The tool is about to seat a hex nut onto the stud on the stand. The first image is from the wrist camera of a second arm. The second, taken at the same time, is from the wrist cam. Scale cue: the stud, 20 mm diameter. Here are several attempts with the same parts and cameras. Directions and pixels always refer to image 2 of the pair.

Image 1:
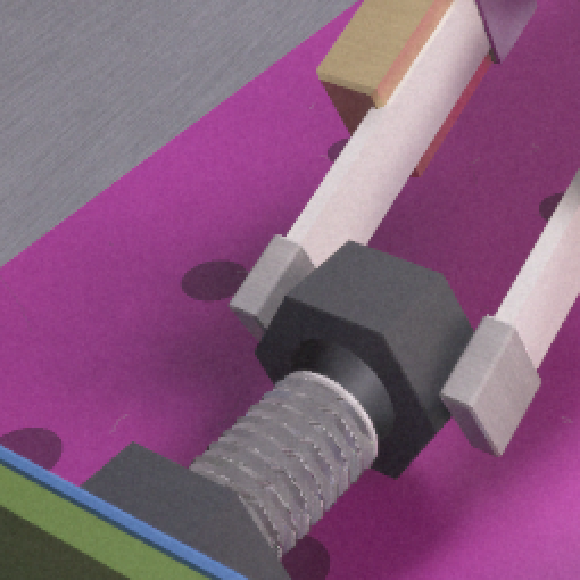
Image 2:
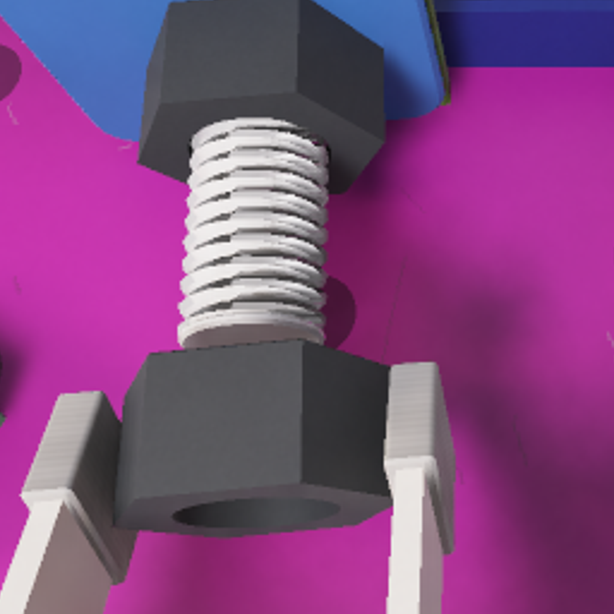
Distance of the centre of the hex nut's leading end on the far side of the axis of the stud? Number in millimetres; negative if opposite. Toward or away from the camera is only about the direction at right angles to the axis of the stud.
-1.2

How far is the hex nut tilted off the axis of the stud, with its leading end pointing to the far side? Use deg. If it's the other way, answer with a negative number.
1

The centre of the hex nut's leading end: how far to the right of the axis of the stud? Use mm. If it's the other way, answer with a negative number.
1.5

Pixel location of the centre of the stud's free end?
[252, 345]

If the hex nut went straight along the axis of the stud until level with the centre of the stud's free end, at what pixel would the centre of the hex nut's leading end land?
[264, 342]

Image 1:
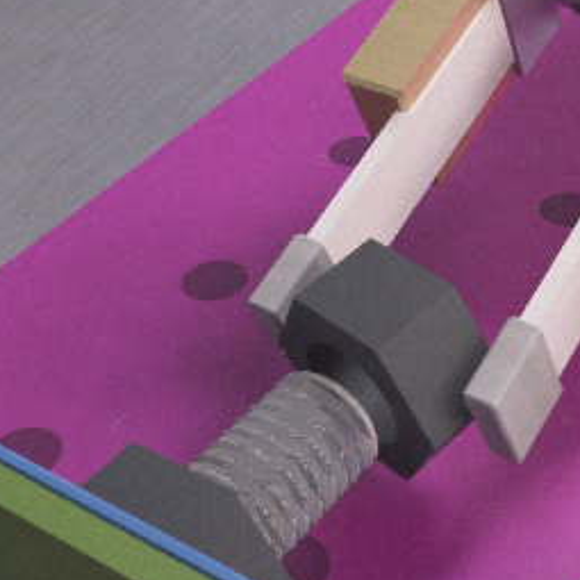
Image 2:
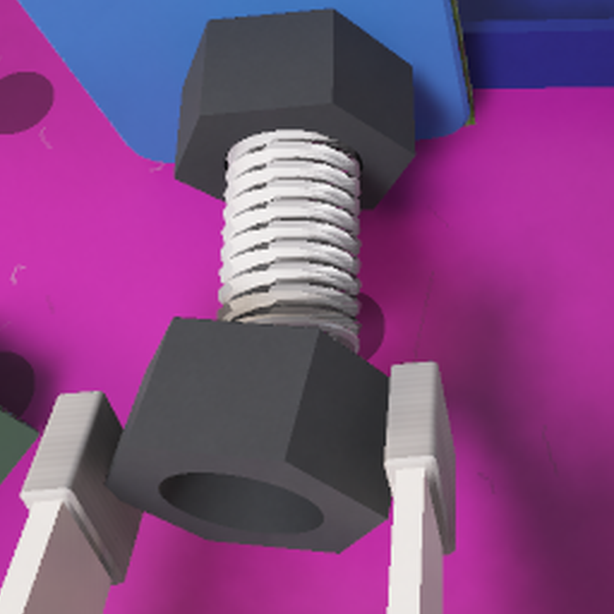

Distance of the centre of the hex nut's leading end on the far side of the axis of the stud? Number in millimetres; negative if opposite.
-1.8

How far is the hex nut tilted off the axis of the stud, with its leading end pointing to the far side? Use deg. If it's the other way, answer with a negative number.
6

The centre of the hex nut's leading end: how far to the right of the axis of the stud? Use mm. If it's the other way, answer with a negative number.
-1.3

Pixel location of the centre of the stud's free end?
[288, 352]

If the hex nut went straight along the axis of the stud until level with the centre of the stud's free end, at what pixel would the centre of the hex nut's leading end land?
[279, 347]

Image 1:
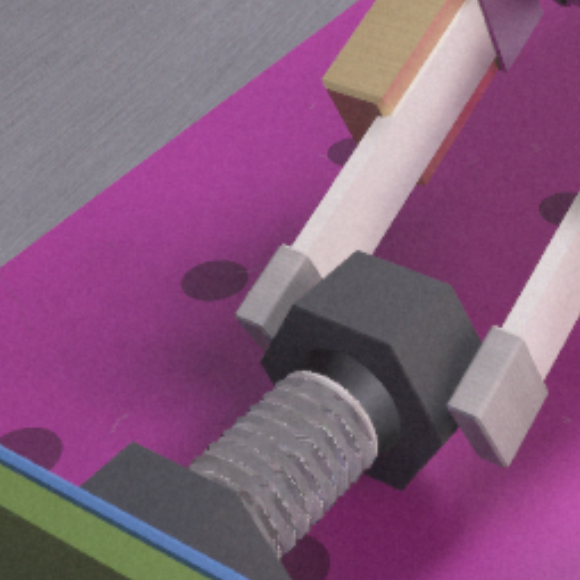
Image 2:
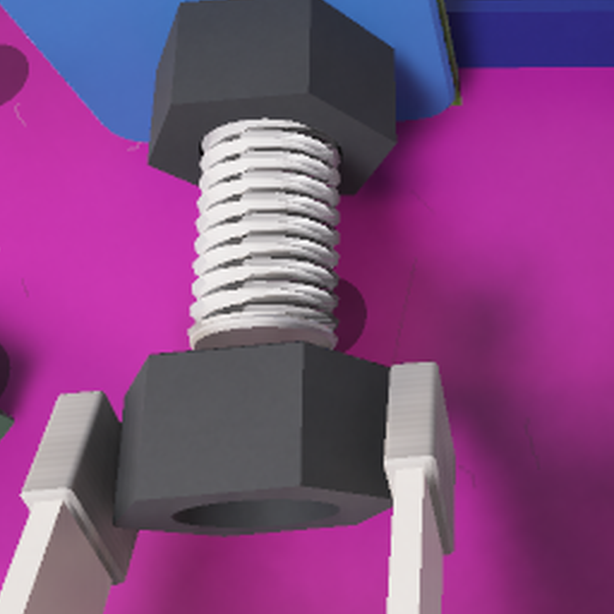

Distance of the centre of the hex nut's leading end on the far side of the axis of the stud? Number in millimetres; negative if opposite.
0.0

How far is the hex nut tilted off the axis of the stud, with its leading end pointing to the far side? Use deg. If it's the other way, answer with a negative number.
0

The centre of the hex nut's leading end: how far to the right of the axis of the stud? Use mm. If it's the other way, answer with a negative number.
0.0

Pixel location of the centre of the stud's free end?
[264, 348]

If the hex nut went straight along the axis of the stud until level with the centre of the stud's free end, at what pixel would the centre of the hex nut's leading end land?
[264, 348]

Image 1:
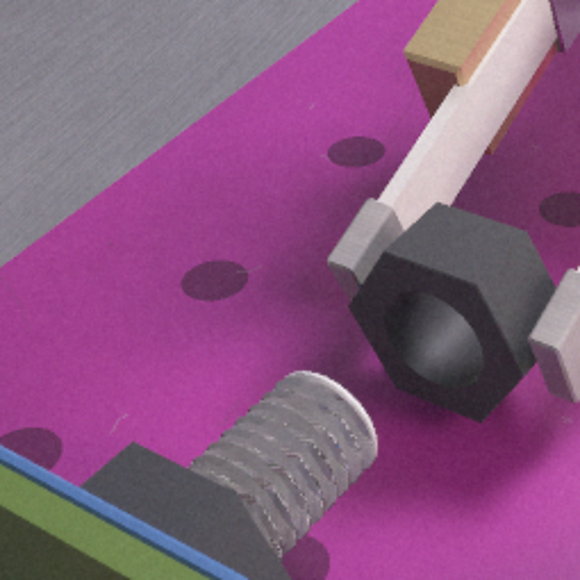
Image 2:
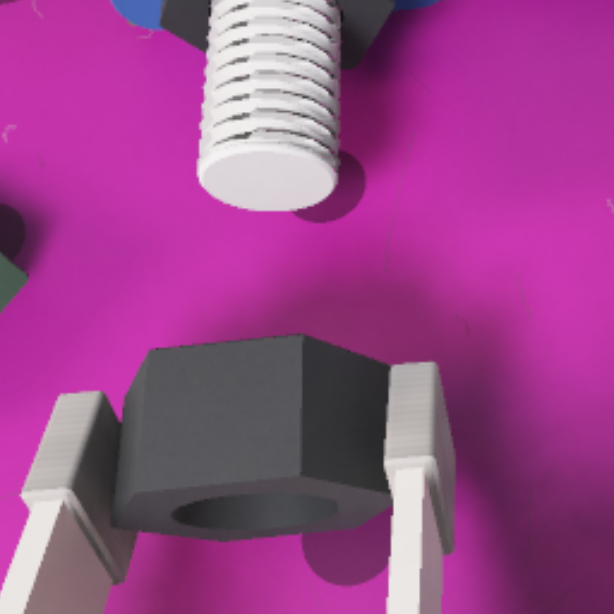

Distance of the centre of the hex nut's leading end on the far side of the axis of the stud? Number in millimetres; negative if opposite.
4.0

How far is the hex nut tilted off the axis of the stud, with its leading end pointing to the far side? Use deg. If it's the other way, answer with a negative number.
1

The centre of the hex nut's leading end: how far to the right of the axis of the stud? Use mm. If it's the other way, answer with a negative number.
0.5

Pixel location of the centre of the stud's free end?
[268, 182]

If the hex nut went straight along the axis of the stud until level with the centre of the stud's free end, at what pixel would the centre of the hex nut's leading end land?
[271, 196]
